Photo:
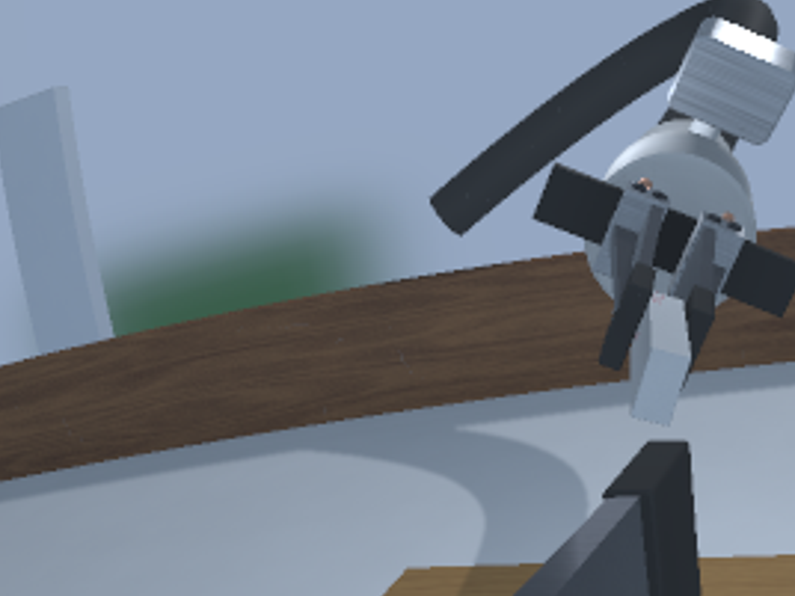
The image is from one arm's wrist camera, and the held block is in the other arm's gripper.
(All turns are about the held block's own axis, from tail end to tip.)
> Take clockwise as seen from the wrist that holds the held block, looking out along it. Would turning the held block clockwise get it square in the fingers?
no

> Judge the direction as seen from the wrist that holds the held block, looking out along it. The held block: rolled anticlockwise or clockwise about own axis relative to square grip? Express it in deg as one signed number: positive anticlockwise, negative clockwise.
-5.4
